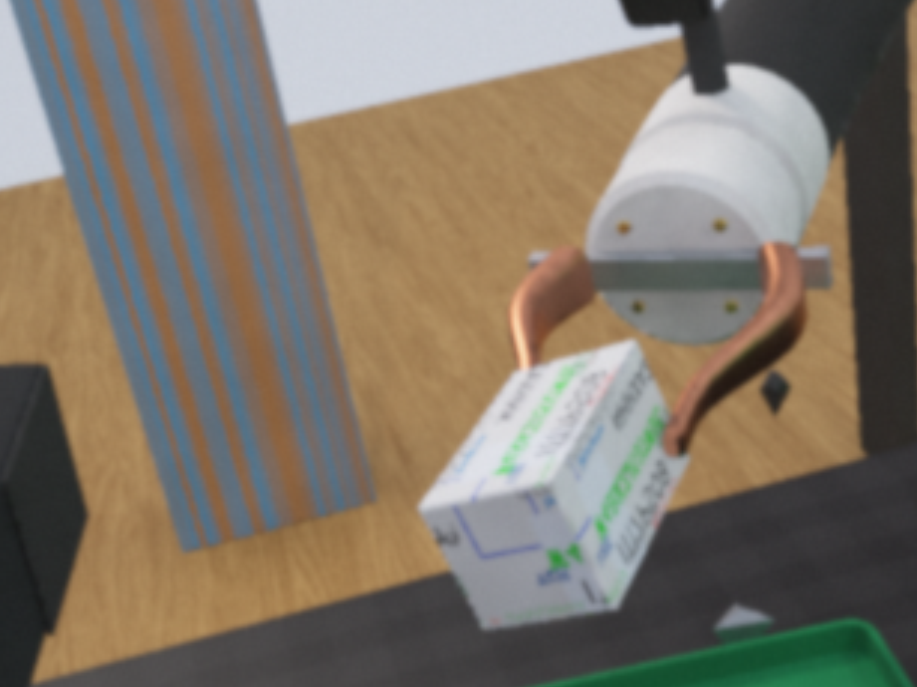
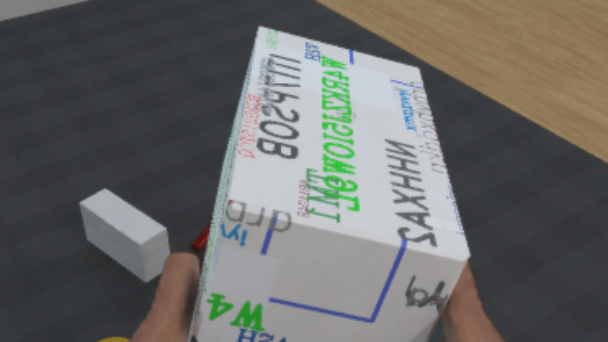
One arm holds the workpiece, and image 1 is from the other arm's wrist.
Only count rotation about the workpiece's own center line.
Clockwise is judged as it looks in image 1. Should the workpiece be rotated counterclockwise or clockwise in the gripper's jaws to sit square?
Clockwise
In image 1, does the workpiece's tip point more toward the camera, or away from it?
Toward
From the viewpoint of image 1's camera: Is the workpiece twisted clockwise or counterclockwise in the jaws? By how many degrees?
16 degrees counterclockwise
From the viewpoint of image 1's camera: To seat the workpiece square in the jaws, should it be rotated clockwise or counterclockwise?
Clockwise
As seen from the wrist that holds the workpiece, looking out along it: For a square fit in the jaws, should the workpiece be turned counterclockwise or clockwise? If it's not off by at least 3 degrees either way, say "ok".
Counterclockwise
